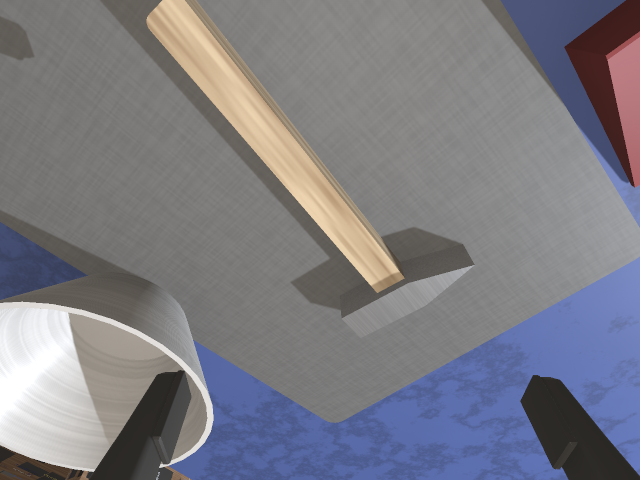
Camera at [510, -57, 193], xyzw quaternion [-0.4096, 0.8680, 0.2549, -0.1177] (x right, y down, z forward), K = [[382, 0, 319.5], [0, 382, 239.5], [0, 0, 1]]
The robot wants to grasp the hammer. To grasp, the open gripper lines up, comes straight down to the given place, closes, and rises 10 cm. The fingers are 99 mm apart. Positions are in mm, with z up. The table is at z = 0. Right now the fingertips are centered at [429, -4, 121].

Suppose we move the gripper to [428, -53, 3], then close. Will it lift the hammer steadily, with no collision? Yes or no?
No
